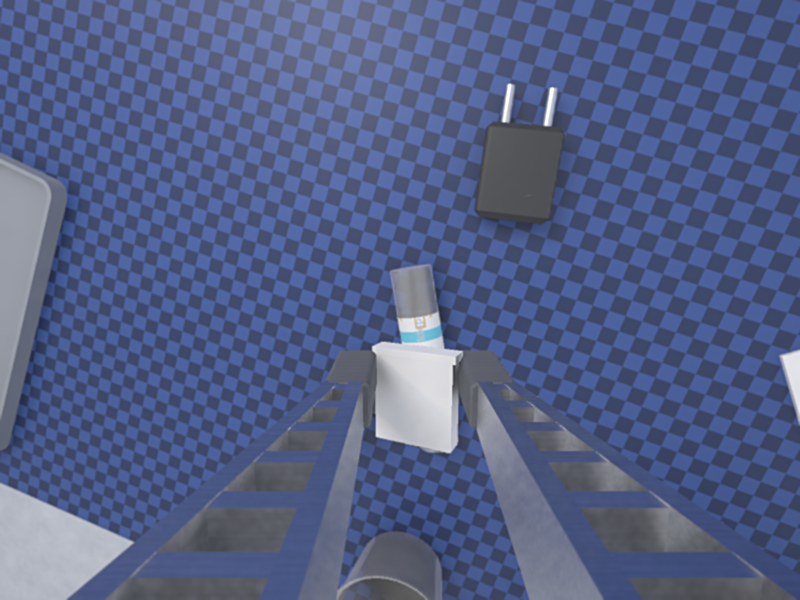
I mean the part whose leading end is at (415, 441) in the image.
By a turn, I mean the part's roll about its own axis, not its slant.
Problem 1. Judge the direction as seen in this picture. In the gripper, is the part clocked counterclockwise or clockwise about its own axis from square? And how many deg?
25 degrees clockwise
